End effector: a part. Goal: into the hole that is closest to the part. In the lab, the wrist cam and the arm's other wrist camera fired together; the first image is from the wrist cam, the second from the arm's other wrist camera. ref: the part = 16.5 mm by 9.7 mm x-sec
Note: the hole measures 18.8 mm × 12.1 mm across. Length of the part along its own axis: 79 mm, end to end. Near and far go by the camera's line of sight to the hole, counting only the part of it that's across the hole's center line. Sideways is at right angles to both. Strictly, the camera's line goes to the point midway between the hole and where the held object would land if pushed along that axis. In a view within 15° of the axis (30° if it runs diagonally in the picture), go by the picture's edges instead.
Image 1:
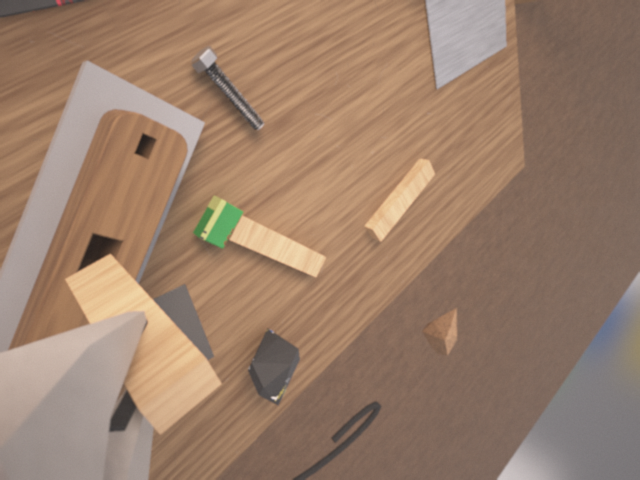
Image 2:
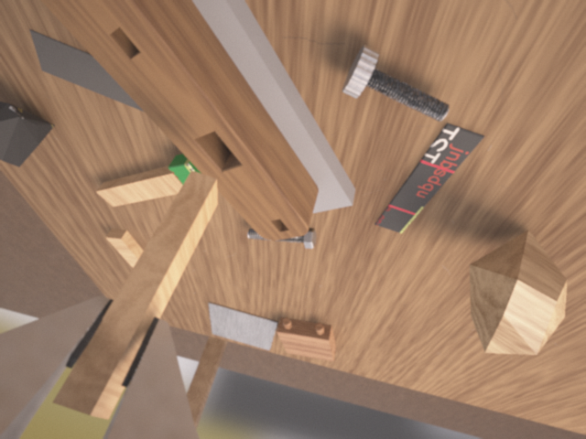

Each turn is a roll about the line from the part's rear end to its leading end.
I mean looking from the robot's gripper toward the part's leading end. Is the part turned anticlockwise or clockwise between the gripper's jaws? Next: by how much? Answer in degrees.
Anticlockwise, 16.7°
